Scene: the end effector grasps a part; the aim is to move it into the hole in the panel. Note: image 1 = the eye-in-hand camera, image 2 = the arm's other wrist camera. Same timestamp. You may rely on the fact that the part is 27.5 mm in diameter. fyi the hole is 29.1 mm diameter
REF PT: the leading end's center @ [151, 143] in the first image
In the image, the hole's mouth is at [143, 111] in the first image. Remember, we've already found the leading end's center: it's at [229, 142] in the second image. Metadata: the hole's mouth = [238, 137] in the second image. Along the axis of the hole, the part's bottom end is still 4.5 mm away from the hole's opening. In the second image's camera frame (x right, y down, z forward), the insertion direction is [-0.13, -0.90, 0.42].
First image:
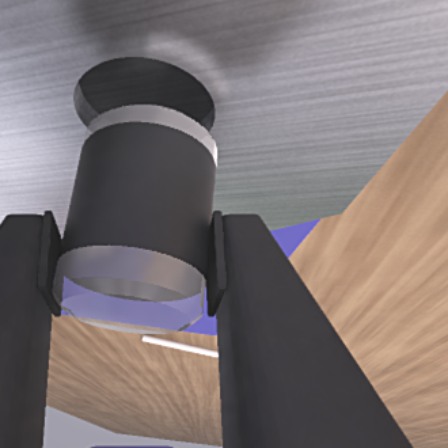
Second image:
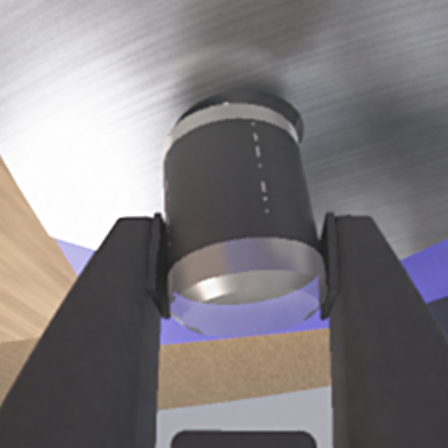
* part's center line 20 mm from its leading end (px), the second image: [239, 226]
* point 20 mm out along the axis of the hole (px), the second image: [248, 215]
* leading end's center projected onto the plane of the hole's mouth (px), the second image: [227, 126]
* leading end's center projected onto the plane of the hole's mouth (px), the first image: [154, 125]
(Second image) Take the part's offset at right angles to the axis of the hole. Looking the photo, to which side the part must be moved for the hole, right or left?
Right
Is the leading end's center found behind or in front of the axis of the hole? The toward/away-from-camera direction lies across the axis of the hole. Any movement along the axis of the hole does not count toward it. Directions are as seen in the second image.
in front
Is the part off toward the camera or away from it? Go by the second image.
toward
